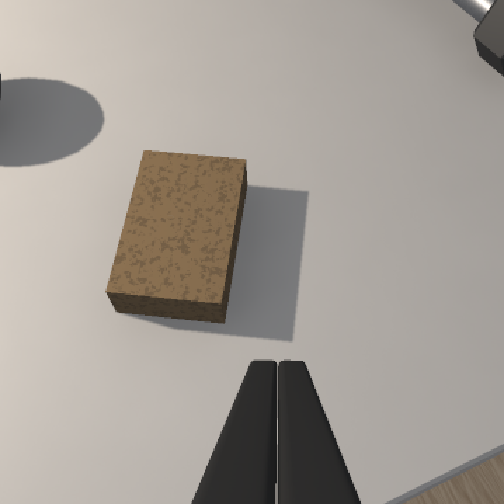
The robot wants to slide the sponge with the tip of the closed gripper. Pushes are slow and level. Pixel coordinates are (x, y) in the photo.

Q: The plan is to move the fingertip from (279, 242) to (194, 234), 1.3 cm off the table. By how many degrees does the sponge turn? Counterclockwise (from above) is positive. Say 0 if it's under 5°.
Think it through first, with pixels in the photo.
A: In the photo, it goes mostly left.
The center of mass is at (182, 233).
The push's line passes through the center of mass.
Pushing left, through the center of mass, slides it with almost no turn.
Answer: 0
